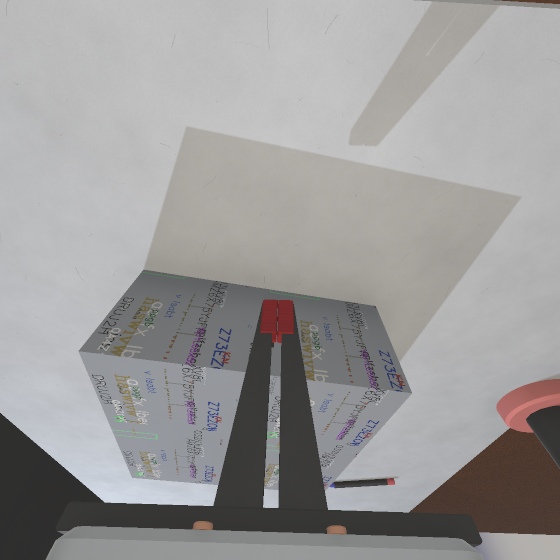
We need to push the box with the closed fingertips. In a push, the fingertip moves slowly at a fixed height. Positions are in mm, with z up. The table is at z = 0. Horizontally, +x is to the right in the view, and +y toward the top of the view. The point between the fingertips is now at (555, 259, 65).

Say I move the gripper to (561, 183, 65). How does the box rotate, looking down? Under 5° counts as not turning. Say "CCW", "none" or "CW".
CW

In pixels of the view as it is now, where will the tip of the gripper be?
(286, 379)

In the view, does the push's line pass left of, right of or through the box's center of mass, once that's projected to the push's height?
Right of it

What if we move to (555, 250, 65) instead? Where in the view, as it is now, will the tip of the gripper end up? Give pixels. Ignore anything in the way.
(278, 315)

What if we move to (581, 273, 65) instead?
(325, 286)

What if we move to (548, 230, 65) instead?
(267, 337)

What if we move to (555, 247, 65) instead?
(278, 319)

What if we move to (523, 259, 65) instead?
(223, 304)

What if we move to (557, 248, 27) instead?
(281, 282)

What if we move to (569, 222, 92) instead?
(300, 383)

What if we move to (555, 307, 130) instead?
(271, 331)
